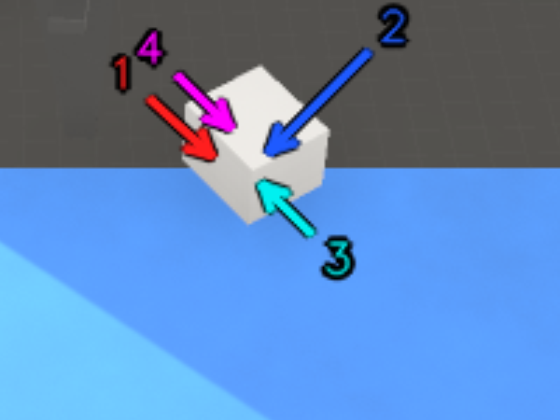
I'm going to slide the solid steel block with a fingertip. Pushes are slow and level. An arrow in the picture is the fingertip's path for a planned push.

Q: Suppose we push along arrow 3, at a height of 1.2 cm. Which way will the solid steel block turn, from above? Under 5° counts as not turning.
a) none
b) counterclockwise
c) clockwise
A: c
